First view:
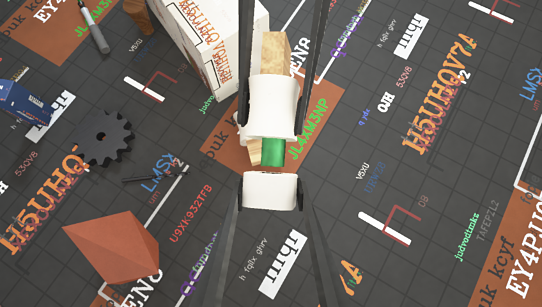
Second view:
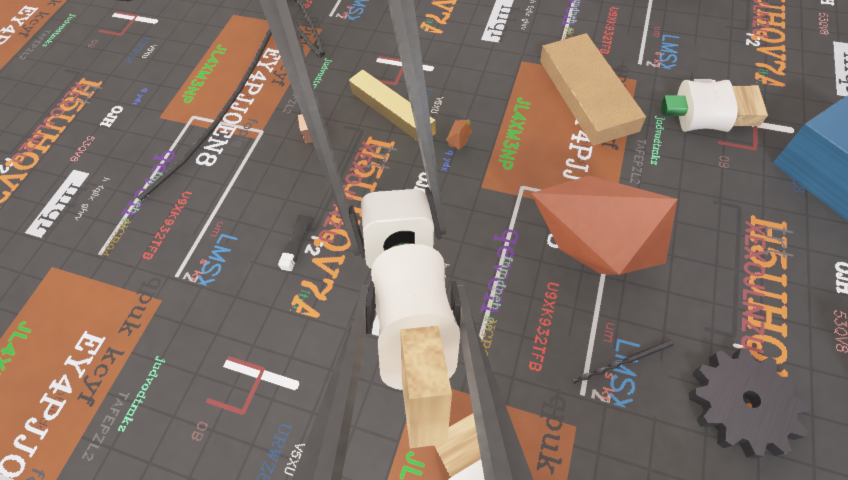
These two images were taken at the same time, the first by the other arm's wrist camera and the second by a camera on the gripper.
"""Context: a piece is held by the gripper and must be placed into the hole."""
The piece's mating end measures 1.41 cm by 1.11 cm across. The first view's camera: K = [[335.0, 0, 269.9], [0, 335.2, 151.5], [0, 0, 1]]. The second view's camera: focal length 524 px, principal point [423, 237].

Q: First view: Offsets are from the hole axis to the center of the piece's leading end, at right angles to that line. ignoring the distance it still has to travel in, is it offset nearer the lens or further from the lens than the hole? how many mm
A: further from the lens, 2 mm
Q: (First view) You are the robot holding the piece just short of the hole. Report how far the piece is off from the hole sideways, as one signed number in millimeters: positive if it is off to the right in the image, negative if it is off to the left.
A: +1 mm
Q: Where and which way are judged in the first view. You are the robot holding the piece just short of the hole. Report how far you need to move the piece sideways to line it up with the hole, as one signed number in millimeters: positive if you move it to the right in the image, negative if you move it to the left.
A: -1 mm
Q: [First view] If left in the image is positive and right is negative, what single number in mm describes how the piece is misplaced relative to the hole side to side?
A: -1 mm
